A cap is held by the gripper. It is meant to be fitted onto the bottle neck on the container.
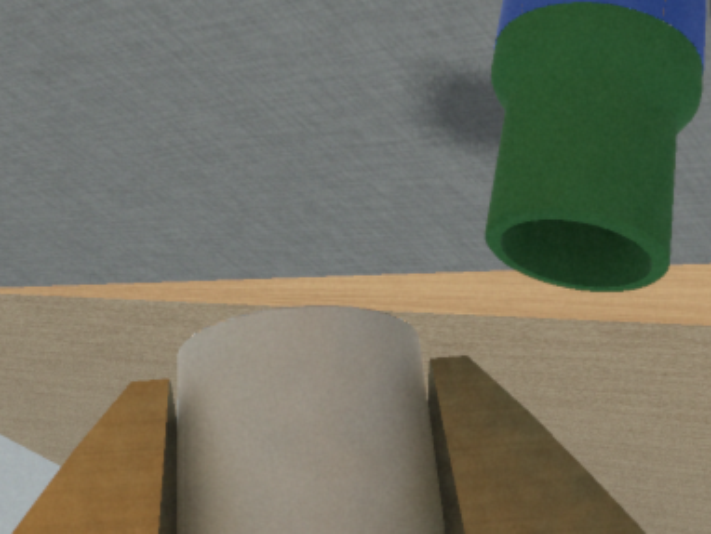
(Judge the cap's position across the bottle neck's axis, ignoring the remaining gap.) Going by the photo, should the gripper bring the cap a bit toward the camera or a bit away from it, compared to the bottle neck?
A bit toward the camera, 0.9 mm.

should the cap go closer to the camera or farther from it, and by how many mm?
closer to the camera, 0.9 mm

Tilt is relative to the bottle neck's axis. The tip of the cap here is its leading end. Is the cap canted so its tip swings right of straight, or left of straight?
Left

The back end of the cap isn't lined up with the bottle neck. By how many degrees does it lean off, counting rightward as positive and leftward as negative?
+18°

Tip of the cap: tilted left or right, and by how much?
Left by 18°

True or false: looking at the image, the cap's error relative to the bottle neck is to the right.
False

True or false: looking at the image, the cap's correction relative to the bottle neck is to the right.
True
